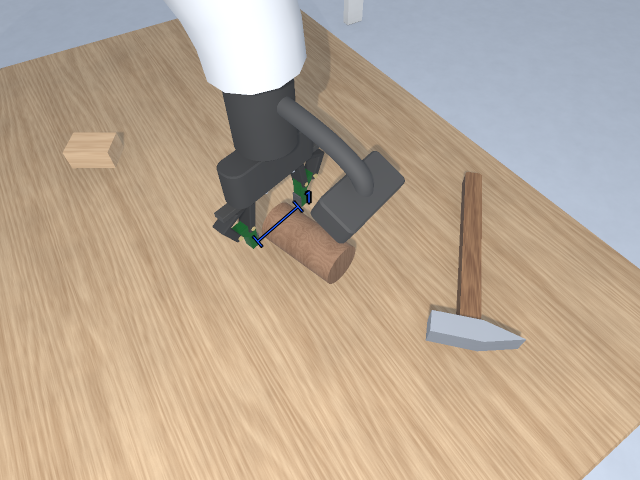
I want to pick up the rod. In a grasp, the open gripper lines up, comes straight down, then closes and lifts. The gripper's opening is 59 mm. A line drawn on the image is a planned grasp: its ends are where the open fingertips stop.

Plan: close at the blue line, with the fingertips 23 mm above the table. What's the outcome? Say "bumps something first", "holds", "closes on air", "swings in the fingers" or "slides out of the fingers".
holds
